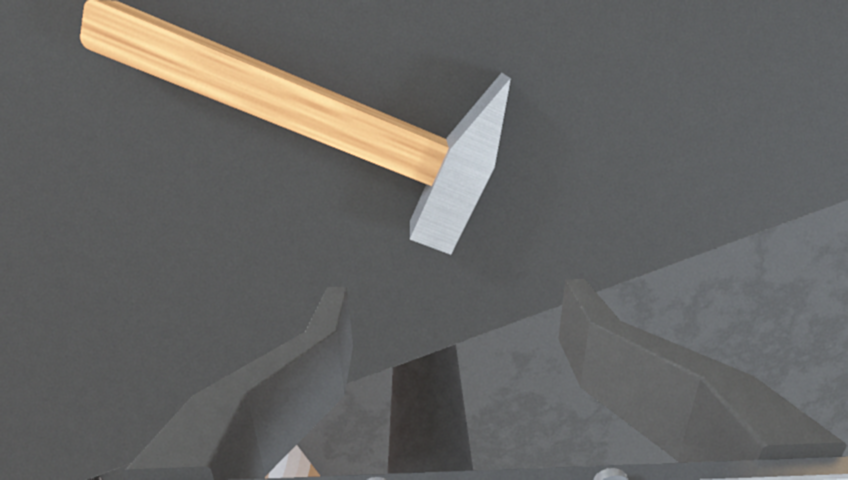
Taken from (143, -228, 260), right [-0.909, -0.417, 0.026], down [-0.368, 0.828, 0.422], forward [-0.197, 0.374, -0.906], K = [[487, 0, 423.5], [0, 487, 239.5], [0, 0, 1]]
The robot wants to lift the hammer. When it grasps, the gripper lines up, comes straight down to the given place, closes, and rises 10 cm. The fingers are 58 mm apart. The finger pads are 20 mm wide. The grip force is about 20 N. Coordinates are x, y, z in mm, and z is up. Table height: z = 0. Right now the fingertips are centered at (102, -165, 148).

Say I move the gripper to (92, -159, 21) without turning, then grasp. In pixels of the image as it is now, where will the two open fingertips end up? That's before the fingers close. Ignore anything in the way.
(391, 193) and (503, 189)

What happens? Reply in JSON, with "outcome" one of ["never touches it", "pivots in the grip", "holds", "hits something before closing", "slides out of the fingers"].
{"outcome": "holds"}
